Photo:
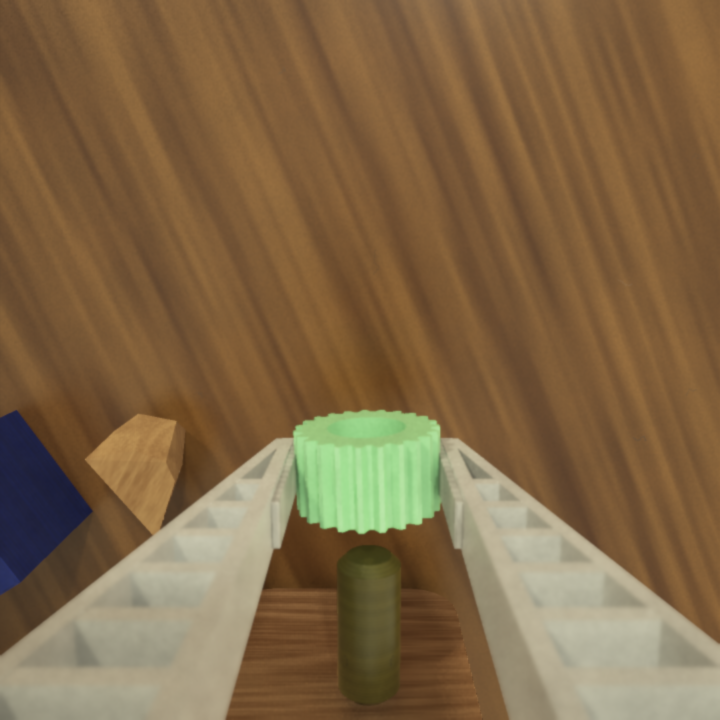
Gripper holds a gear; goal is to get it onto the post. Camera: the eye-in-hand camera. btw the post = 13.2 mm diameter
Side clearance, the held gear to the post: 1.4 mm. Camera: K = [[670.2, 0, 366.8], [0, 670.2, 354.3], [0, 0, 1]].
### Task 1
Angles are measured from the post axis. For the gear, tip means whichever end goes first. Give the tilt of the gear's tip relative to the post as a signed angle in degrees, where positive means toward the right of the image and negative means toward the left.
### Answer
+2°
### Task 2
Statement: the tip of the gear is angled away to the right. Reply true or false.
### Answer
true
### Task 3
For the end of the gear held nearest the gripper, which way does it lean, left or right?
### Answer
left
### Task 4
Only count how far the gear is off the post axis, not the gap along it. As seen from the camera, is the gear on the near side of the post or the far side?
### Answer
far
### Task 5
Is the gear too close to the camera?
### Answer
No.
